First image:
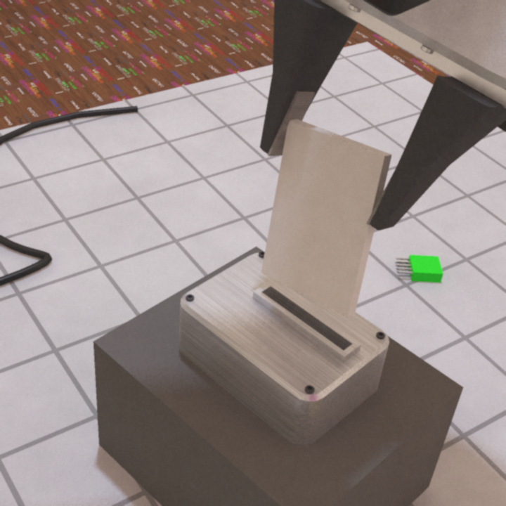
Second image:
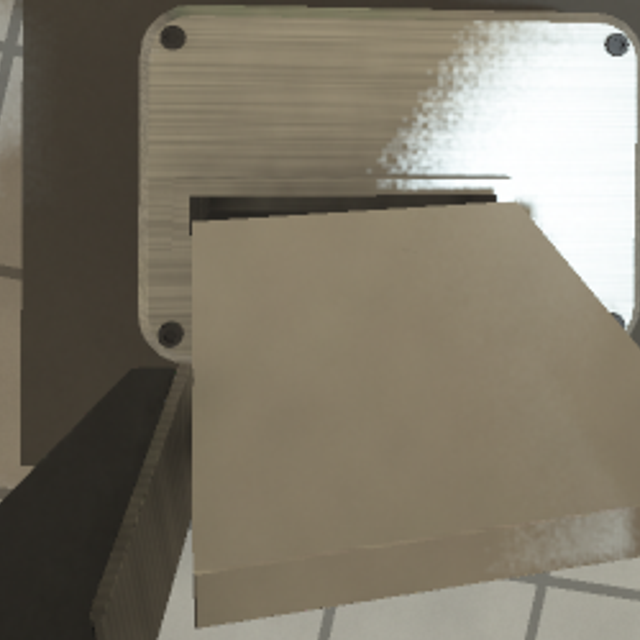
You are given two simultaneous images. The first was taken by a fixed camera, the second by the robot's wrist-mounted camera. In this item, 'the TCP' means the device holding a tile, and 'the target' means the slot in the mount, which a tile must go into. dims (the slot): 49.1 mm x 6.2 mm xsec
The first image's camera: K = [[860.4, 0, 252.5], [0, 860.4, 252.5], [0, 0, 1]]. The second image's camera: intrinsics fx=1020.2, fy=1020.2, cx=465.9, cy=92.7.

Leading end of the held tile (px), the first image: (306, 293)
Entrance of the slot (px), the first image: (305, 317)
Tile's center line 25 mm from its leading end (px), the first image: (317, 241)
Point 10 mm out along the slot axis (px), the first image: (308, 300)
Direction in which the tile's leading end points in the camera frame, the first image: [-0.16, 0.90, 0.40]
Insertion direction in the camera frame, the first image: [-0.08, 0.77, 0.63]
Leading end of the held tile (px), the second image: (360, 227)
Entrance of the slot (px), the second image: (346, 214)
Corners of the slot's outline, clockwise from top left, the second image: (189, 195), (497, 194), (497, 232), (189, 235)
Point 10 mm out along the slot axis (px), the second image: (347, 223)
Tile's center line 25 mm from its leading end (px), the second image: (391, 303)
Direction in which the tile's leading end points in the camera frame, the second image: [-0.25, -0.26, 0.93]
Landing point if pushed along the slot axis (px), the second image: (358, 215)
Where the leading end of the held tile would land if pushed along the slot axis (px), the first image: (303, 314)
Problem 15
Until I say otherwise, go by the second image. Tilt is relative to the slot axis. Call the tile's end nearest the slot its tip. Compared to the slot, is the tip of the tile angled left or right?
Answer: Left.
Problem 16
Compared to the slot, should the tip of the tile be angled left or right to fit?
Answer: Right.
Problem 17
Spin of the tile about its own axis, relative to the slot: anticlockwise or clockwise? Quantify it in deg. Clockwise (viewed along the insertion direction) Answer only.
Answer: Anticlockwise, 2 degrees
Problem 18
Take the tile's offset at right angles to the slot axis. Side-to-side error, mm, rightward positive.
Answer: 1.8 mm
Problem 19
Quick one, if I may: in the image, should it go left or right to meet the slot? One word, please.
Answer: left
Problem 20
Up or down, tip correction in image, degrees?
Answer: Down 14°
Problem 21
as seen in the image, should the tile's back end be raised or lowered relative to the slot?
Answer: it should be raised.
